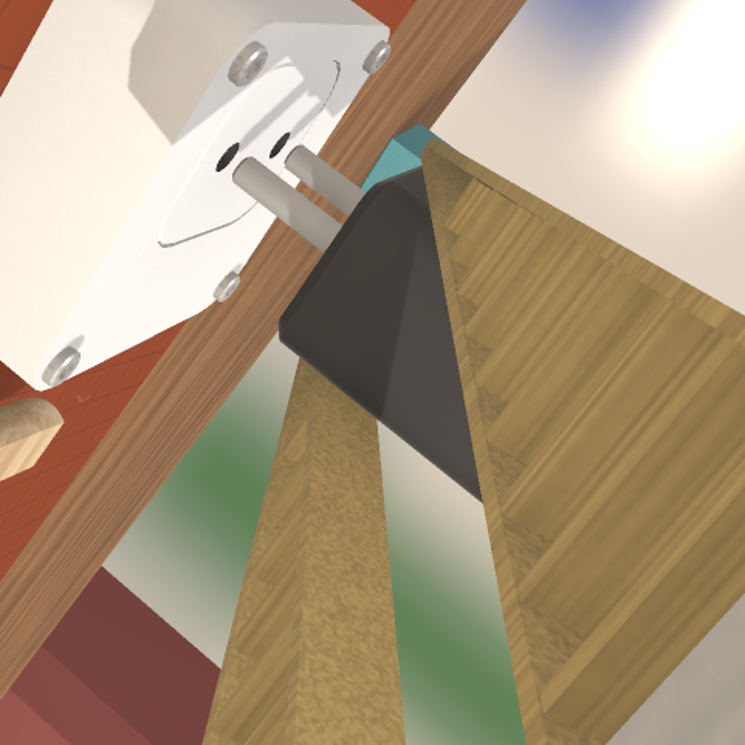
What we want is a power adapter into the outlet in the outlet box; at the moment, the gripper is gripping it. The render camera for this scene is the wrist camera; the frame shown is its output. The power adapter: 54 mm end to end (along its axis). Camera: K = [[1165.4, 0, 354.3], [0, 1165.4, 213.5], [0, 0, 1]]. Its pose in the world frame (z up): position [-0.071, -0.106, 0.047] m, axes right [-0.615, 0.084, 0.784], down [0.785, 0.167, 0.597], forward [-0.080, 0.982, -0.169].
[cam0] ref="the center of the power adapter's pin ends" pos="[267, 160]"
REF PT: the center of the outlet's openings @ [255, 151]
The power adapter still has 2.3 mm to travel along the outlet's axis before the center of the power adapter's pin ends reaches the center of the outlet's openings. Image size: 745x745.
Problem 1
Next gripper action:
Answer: It's lined up and straight, so push it straight in.
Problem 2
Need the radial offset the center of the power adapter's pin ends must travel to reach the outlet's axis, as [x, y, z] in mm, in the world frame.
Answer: [0.0, 0.0, 0.0]
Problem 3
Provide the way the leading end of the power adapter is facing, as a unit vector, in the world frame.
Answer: [0.00, 0.00, -1.00]
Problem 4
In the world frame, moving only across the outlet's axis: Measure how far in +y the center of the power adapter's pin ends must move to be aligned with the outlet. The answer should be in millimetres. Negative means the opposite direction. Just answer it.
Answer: 0.0
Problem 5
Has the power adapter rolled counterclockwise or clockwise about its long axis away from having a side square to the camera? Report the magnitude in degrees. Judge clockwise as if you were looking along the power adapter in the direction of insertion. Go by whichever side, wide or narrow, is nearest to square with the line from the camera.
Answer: 18° counterclockwise
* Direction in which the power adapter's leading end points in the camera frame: [-0.78, -0.60, 0.17]
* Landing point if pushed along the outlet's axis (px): [254, 151]
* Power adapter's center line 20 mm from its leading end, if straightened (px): [377, 245]
